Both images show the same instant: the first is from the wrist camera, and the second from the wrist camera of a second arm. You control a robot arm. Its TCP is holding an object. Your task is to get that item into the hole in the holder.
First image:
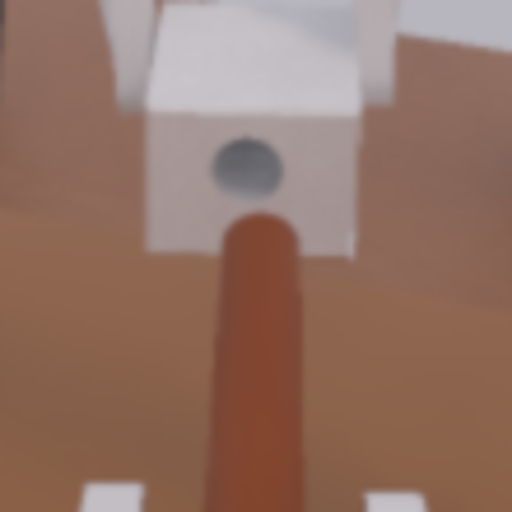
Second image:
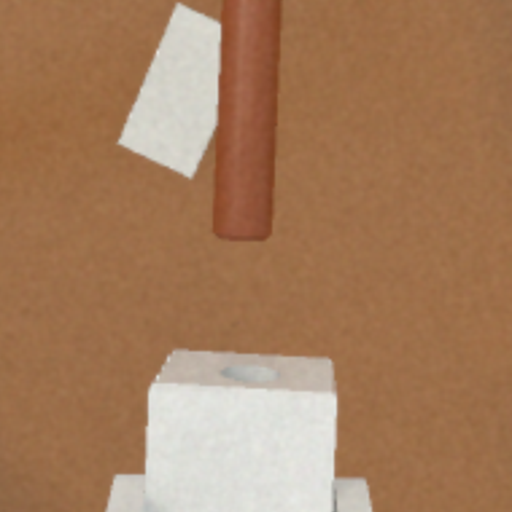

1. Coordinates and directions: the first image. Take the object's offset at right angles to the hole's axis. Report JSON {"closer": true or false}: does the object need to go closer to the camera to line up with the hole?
{"closer": false}

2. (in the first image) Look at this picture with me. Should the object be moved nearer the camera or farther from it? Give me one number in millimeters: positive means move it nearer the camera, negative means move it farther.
-2.8 mm

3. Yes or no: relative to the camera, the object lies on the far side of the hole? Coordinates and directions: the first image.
No

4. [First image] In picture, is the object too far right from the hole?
Yes

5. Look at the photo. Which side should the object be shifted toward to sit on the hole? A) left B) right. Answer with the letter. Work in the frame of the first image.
A
